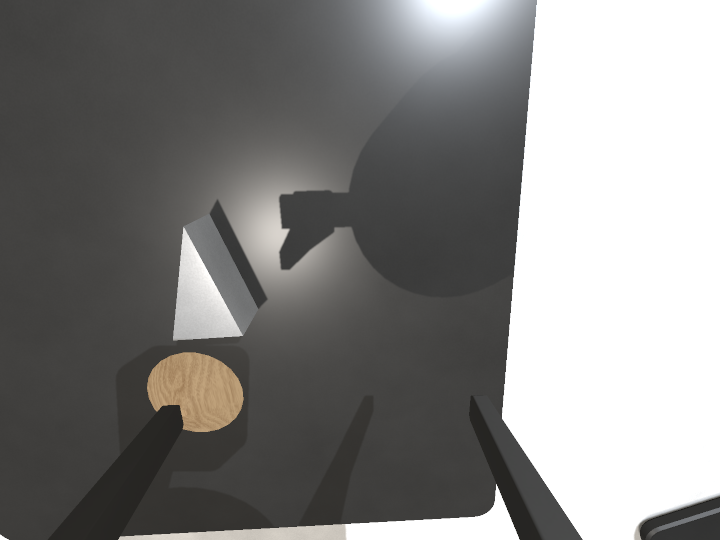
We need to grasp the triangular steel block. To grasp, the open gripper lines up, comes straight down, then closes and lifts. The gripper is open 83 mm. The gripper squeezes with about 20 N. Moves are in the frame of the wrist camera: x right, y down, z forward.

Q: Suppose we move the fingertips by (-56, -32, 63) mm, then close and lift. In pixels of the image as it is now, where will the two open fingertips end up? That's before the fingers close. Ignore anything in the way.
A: (124, 292) and (306, 286)

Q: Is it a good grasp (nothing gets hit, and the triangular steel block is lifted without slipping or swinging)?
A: Yes.

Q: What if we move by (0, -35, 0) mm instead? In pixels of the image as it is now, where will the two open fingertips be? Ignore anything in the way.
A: (182, 294) and (470, 285)

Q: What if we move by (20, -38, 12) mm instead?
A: (262, 282) and (521, 274)

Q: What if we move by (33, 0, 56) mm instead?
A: (318, 365) and (508, 359)
